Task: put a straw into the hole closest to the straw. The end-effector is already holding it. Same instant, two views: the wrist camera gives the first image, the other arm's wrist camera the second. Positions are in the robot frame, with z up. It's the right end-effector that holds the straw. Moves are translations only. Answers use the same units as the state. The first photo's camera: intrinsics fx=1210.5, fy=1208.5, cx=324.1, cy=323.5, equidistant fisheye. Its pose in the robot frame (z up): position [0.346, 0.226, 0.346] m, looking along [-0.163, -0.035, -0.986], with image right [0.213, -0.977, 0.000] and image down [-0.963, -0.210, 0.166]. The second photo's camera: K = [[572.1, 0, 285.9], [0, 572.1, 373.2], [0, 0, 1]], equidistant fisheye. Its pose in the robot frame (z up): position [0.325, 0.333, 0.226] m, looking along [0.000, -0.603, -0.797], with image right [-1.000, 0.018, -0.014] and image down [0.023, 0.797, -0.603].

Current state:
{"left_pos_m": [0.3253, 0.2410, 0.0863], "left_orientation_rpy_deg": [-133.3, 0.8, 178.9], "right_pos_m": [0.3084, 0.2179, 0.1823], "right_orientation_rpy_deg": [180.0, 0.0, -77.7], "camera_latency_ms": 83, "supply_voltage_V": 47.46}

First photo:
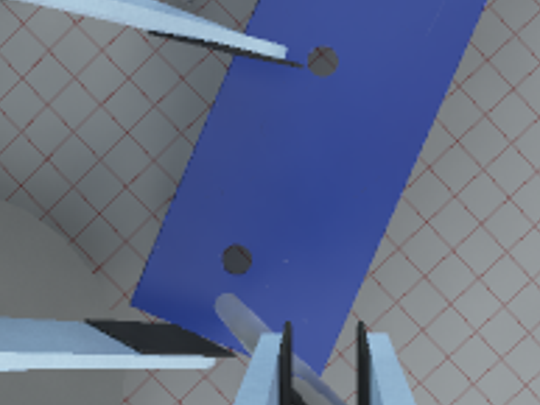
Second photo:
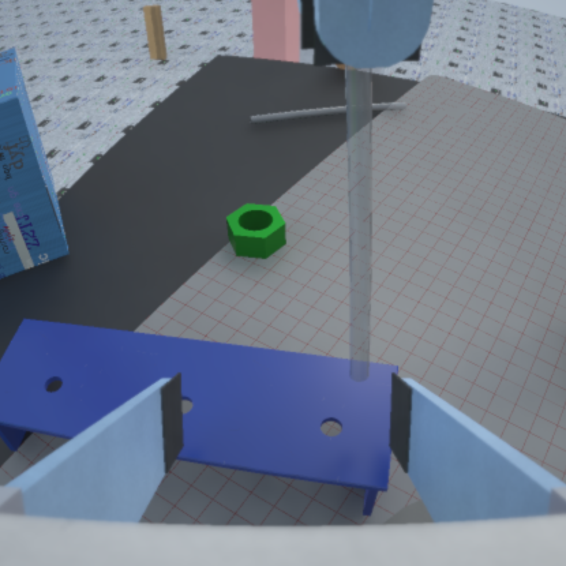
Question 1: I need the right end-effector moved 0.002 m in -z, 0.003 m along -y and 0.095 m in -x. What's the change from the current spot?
[-0.0950, -0.0030, -0.0020]
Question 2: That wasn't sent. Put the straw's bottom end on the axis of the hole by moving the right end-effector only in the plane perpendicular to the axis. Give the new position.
[0.3151, 0.2192, 0.1823]
